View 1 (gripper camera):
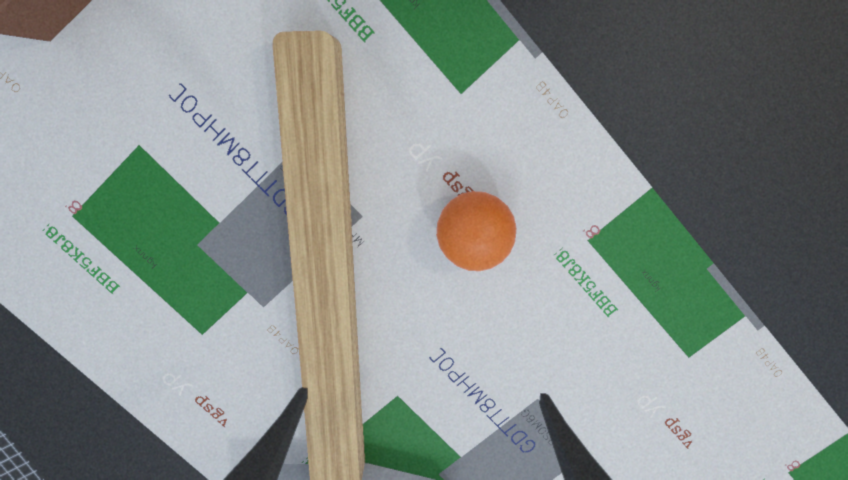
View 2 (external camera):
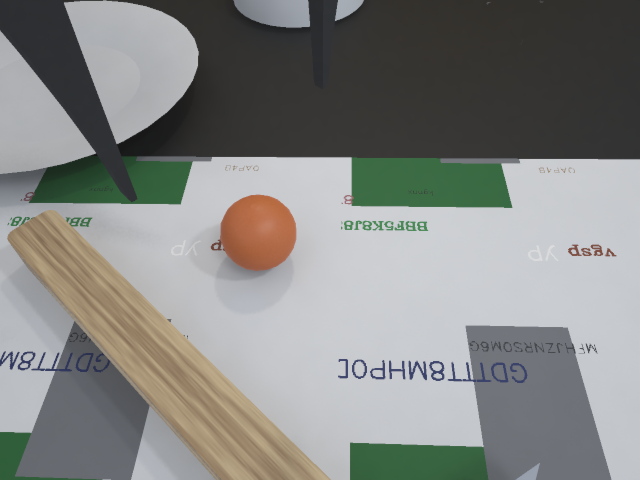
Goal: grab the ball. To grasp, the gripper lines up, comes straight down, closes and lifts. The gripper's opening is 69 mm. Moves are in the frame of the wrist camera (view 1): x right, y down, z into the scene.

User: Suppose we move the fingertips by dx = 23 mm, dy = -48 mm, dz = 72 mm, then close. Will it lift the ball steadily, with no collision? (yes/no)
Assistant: yes

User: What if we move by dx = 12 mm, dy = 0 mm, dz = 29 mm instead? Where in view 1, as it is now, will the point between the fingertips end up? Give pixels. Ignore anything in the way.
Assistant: [458, 371]

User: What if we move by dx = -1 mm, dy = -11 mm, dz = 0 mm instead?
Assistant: [420, 358]

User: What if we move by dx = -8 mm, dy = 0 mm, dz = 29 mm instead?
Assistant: [400, 371]

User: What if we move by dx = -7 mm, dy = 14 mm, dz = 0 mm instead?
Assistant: [400, 442]

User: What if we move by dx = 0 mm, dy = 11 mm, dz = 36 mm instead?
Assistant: [423, 396]
